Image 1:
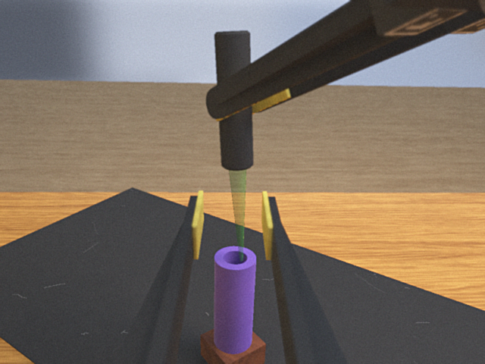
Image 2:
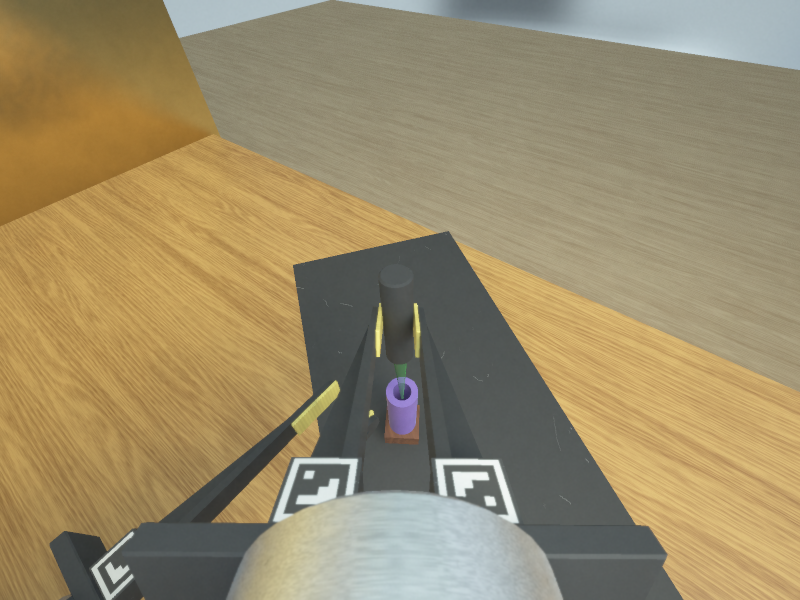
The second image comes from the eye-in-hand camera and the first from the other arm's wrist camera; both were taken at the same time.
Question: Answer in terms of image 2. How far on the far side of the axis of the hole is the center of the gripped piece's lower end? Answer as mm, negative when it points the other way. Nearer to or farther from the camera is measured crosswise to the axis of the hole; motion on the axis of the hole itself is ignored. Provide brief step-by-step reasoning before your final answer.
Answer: Image 2: leading end at (402, 397), hole at (402, 391)
Image 1: leading end at (241, 260), hole at (235, 257)
Let g be the gap along the axis, d the offset away from image 2's camera, and s the offset to the right in image 2
s ≈ 0.0 mm
In image 2 it looks -4.1 mm out along the axis: 0.4 g + 0.91 d = -4.1
In image 1 it looks -1.3 mm out along the axis: 0.83 g + 0.43 d + 0.36 s = -1.3
Solving: g = 1.0 mm, d = -4.9 mm
=> -4.9
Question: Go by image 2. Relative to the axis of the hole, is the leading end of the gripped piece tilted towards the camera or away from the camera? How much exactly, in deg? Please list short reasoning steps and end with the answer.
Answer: If it were straight, the gripped piece would be seen about 23° from end-on
It's seen about 27° from end-on
Its rear end leans 27 - 23 = 4° away from the camera, so its leading end points towards the camera
=> towards, 4°
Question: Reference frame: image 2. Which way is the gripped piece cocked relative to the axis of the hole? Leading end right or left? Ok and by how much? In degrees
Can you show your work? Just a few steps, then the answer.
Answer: Leading end at (402, 397)
50 mm back along its center line: (400, 356)
If it were straight, that would be at (401, 362)
The difference has a component of 1.7 px left
At about 1.74 px/mm, that's 1.7 / 1.74 = 1.0 mm
Its rear end leans asin(1.0 / 50) = 1° that way, so its leading end points right
=> right, 1°
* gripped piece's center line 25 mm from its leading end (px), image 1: (239, 217)
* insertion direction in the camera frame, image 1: [-0.03, 0.91, 0.41]
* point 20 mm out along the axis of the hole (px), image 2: (401, 378)
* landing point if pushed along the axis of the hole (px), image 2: (402, 398)
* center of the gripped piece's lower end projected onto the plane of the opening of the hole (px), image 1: (241, 261)
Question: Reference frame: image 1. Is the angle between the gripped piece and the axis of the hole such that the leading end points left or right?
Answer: right
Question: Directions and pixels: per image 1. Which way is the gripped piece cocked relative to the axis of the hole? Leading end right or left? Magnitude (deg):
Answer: right, 4°
